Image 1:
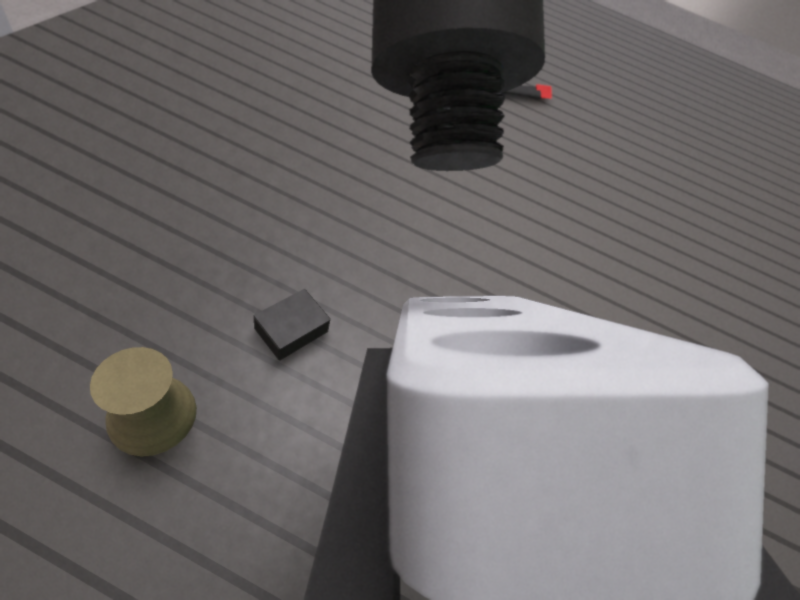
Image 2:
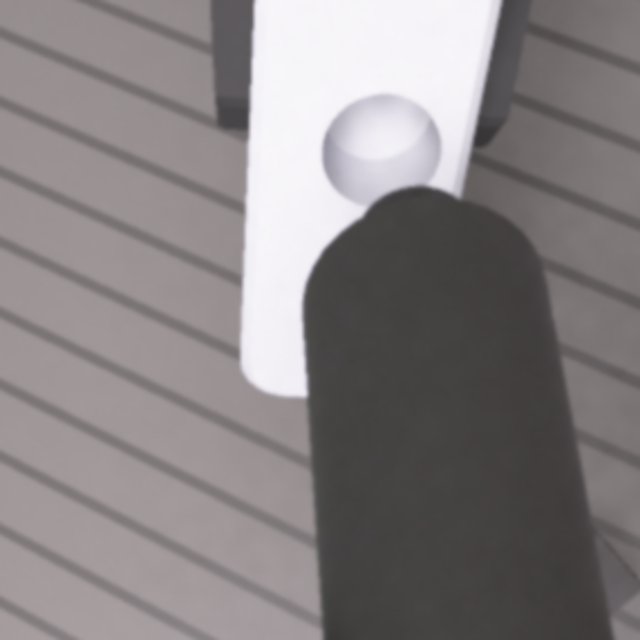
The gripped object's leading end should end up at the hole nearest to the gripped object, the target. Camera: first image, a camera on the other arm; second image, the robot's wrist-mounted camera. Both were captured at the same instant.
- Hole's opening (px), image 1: [472, 312]
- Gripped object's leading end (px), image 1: [456, 162]
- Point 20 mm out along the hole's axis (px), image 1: [471, 197]
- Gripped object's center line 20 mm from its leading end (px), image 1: [456, 39]
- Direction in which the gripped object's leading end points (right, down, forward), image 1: [0.01, 1.00, 0.08]
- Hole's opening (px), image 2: [381, 153]
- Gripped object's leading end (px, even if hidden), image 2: [414, 240]
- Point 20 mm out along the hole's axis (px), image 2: [388, 228]
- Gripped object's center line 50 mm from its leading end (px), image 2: [451, 531]
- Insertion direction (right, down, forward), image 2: [0.01, -0.74, 0.67]
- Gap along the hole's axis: 25.5 mm
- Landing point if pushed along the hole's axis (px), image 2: [402, 141]
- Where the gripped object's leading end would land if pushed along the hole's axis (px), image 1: [457, 313]
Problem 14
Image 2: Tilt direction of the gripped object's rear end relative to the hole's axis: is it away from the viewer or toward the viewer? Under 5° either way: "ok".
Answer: ok
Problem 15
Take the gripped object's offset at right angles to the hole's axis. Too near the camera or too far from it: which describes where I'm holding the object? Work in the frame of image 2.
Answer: Too near the camera.
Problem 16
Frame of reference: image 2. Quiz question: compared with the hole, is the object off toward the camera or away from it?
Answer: Toward it
